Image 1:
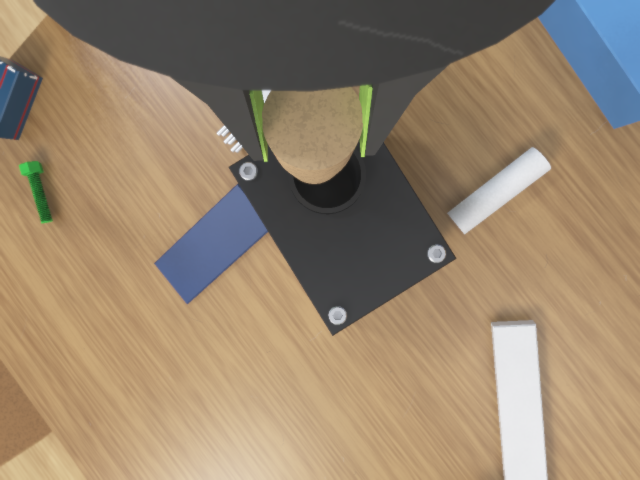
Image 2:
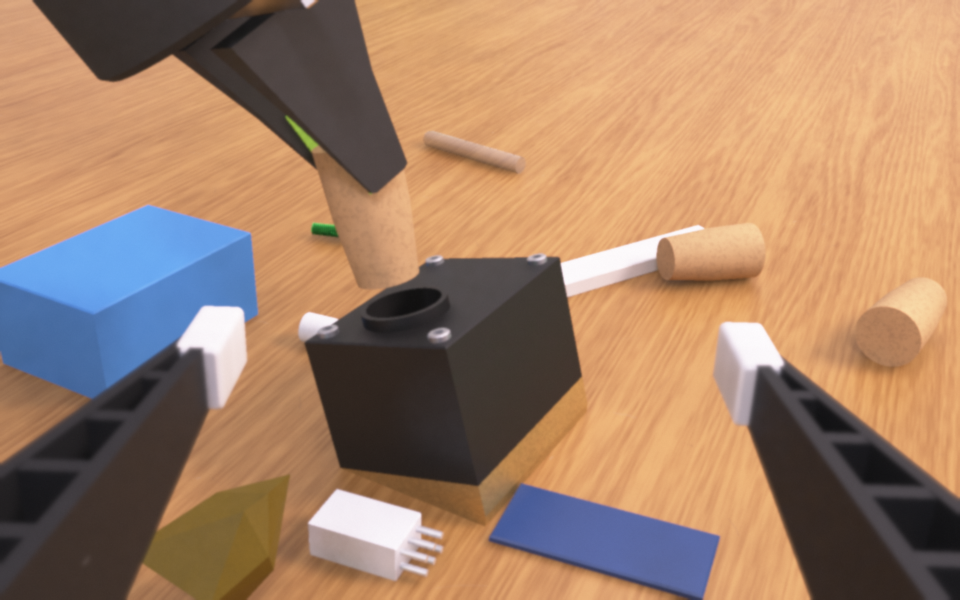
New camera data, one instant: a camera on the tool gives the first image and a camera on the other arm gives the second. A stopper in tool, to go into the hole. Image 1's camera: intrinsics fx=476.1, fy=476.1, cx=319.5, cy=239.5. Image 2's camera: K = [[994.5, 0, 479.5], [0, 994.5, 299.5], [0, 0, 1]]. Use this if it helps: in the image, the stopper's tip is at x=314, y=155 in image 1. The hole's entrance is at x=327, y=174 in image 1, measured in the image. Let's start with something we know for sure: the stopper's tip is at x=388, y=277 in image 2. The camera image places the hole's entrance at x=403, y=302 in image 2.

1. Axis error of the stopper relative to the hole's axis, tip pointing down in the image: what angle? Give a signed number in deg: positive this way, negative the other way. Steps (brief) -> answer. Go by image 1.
Tip at x=314, y=155
30 mm back along its center line: x=313, y=131
If it were straight, that would be at x=313, y=131
The difference has a component of 0.0 px up in the image
At about 3.76 px/mm, that's 0.0 / 3.76 = 0.0 mm
Its back end leans asin(0.0 / 30) = 0° that way
So: 0

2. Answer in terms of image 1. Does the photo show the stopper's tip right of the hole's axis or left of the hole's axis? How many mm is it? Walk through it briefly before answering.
Tip at x=314, y=155, hole at x=327, y=174
Gap along the axis ≈ 10.5 mm
Pushed straight in, it lands at x=314, y=161
Its miss has a component of 12.7 px left
Scale that way ≈ 2.87 px/mm
Offset = 12.7 / 2.87 = 4.4 mm
So: left, 4.4 mm

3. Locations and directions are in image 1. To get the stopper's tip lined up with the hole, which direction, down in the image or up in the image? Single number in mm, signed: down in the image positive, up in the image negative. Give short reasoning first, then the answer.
Tip at x=314, y=155, hole at x=327, y=174
Gap along the axis ≈ 10.5 mm
Pushed straight in, it lands at x=314, y=161
Its miss has a component of 12.3 px up in the image
Scale that way ≈ 2.85 px/mm
Offset = 12.3 / 2.85 = 4.3 mm
So: 4.3
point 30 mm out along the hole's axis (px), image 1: x=329, y=156
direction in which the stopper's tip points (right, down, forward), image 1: [0.00, 0.03, 1.00]
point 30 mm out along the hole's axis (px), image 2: x=380, y=208
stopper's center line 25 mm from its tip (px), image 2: x=368, y=196
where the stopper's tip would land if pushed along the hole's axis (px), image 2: x=396, y=310
